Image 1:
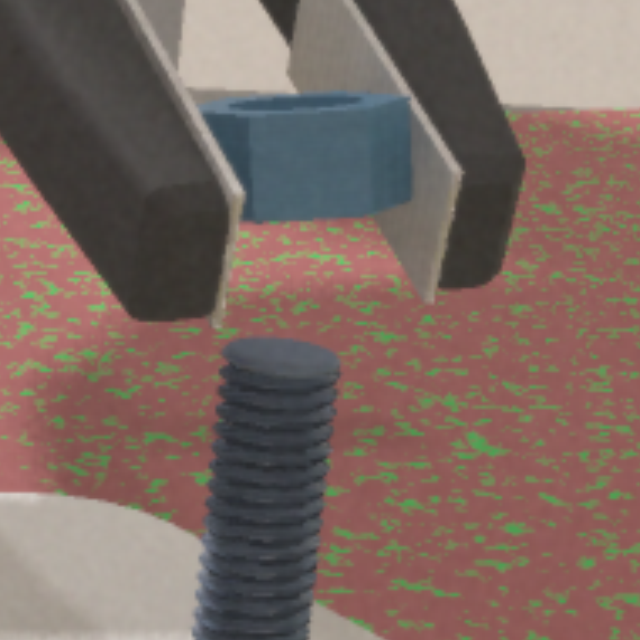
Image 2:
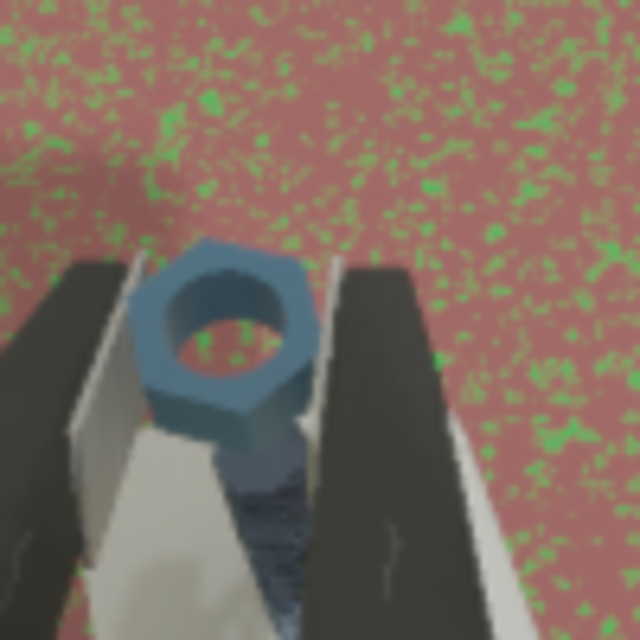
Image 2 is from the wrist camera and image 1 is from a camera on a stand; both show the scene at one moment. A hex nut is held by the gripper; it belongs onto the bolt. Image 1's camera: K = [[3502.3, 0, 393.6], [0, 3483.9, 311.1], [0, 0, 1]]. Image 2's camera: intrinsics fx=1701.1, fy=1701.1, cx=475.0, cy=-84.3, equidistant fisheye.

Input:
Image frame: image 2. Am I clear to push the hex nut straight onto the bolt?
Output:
Not yet. Tilt the hex nut's top 3° left and 10° away from the camera, pivoting on its leading end. Then slide it straight on.
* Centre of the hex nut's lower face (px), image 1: (300, 208)
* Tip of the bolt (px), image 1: (282, 352)
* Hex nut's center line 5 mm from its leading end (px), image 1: (296, 131)
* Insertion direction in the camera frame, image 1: [-0.12, 0.96, 0.25]
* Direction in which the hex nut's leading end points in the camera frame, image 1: [0.05, 0.99, 0.16]
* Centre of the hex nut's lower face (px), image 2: (234, 371)
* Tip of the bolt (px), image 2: (260, 450)
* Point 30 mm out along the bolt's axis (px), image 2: (173, 172)
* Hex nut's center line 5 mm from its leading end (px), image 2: (226, 335)
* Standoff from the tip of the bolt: 9.7 mm
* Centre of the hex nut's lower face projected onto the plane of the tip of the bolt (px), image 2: (259, 449)
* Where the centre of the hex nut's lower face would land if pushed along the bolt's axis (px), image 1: (284, 353)
